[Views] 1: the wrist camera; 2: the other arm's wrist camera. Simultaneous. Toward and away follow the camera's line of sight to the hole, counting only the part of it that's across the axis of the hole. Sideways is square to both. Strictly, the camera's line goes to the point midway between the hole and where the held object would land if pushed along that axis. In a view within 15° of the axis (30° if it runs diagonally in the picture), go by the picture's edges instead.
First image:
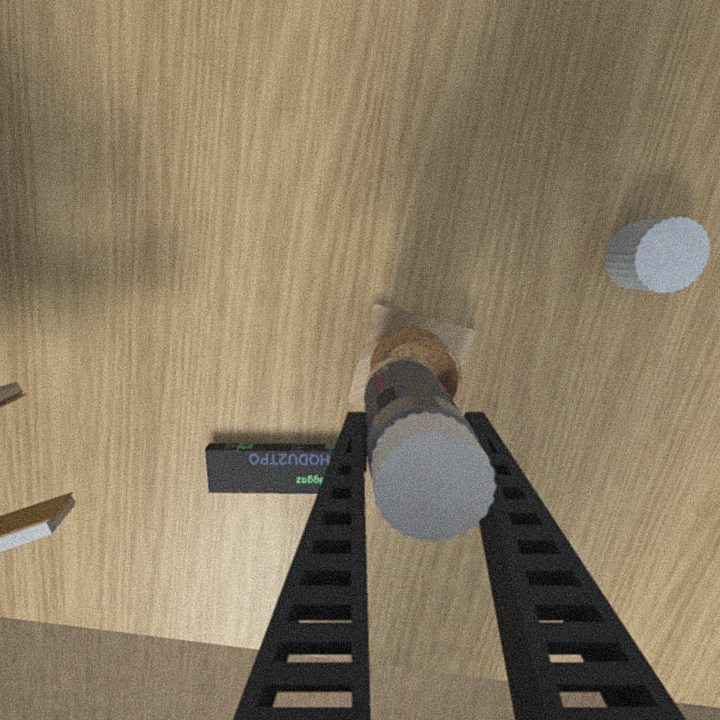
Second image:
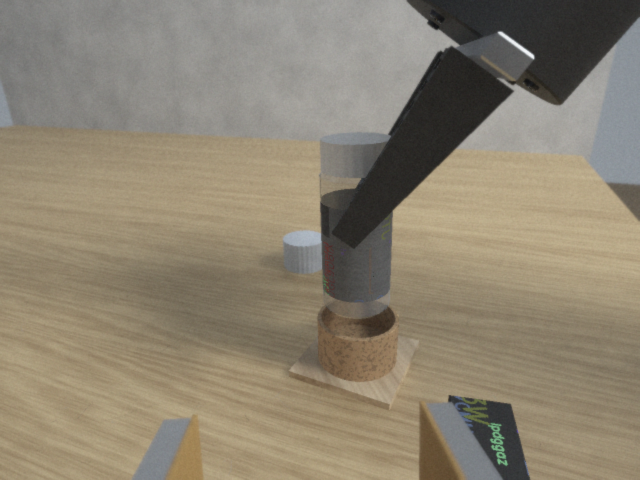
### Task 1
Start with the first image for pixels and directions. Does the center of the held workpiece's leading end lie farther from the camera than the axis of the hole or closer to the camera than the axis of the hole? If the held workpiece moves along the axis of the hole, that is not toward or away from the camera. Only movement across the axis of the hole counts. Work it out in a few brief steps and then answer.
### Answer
The first image: leading end at [400, 390], hole at [417, 381]
The second image: leading end at [356, 303], hole at [358, 316]
Let g be the gap along the axis, d the offset away from the first image's camera, and s the offset to the right in the first image
s ≈ -7.9 mm
In the first image it looks 0.4 mm out along the axis: 0.34 g + 0.94 d + 0.06 s = 0.4
In the second image it looks 5.7 mm out along the axis: 0.84 g + 0.16 d + 0.51 s = 5.7
Solving: g = 12.2 mm, d = -3.5 mm
So: closer

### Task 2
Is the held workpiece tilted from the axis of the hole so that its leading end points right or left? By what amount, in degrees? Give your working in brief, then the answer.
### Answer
Leading end at [400, 390]
50 mm back along its center line: [419, 444]
If it were straight, that would be at [420, 448]
The difference has a component of 0.1 px left
At about 3.55 px/mm, that's 0.1 / 3.55 = 0.0 mm
Its tail end leans asin(0.0 / 50) = 0° that way
So: 0 degrees

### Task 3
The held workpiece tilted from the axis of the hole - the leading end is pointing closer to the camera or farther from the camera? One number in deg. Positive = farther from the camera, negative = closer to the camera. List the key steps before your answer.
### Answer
If it were straight, the held workpiece would be seen about 20° from end-on
It's seen about 19° from end-on
Its tail end leans 20 - 19 = 1° closer to the camera, so its leading end points farther from the camera
So: 1

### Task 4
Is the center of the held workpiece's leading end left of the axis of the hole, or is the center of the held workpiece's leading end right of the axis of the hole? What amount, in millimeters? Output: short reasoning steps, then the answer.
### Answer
Leading end at [400, 390], hole at [417, 381]
Gap along the axis ≈ 12.3 mm
Pushed straight in, it lands at [397, 381]
Its miss has a component of 18.5 px left
Scale that way ≈ 2.35 px/mm
Offset = 18.5 / 2.35 = 7.9 mm
So: left, 7.9 mm
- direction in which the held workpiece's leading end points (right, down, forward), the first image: [0.01, -0.23, 0.97]
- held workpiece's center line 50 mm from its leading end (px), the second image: [356, 195]
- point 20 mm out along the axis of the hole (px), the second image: [359, 278]
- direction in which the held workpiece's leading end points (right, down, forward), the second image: [0.03, 0.92, 0.39]
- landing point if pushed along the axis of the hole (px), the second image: [355, 326]
